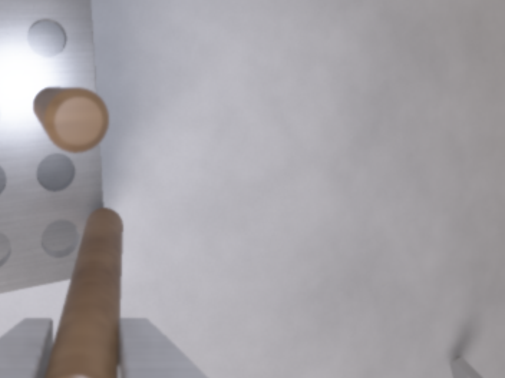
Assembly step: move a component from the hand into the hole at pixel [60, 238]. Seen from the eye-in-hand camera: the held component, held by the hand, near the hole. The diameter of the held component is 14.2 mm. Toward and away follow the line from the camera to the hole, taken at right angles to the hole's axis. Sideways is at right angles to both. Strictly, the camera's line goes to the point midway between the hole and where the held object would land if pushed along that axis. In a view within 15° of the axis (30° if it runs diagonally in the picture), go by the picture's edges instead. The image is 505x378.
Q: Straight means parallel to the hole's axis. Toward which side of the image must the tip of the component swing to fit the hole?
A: Left

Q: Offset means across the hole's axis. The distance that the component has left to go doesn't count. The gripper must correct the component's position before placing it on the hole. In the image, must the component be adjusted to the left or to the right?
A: To the left
